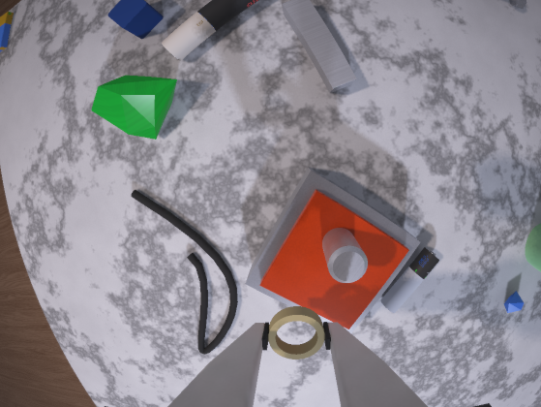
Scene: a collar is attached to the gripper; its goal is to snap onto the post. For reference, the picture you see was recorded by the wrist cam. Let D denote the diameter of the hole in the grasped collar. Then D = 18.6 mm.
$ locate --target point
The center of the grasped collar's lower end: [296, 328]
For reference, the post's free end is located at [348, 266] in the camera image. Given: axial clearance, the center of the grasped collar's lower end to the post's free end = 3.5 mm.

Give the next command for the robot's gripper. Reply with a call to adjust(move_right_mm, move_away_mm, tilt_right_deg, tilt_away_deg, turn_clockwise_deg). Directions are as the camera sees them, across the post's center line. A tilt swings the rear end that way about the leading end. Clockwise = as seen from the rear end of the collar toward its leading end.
adjust(27.5, -24.8, -2, 0, 0)
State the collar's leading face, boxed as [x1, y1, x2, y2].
[269, 306, 322, 349]
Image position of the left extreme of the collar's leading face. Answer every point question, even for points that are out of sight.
[269, 333]
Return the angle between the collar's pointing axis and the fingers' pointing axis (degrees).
7°
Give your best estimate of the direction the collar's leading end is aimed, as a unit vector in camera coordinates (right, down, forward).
[-0.03, -0.42, 0.91]
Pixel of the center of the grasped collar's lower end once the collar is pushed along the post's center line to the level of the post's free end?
[296, 324]
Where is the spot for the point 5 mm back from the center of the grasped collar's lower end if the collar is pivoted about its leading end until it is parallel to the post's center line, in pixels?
[296, 335]
